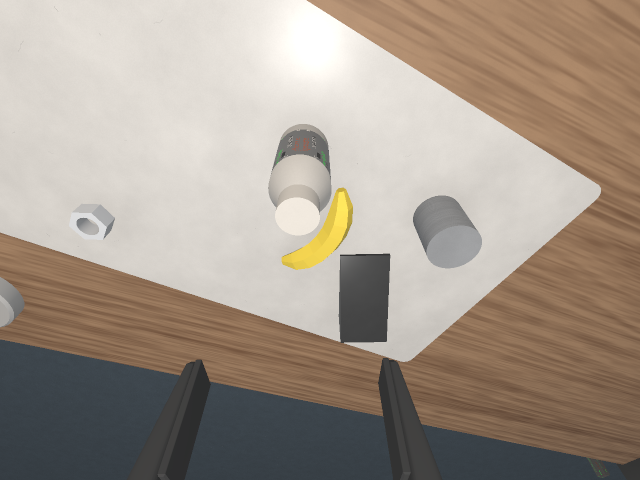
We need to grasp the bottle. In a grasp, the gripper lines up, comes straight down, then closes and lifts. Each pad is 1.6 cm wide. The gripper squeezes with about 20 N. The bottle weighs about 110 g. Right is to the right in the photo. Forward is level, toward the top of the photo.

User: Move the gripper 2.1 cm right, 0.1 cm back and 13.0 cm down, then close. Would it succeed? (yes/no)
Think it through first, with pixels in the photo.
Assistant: Open fingertips: (289, 199) and (381, 199)
Their height above the table: 8.9 cm
Way in: a finger hits the bottle at (284, 230).
Answer: no

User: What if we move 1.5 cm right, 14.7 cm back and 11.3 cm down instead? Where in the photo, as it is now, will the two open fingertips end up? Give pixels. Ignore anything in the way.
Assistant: (290, 349) and (360, 348)

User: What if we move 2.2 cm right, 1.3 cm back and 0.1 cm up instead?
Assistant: (270, 391) and (433, 390)
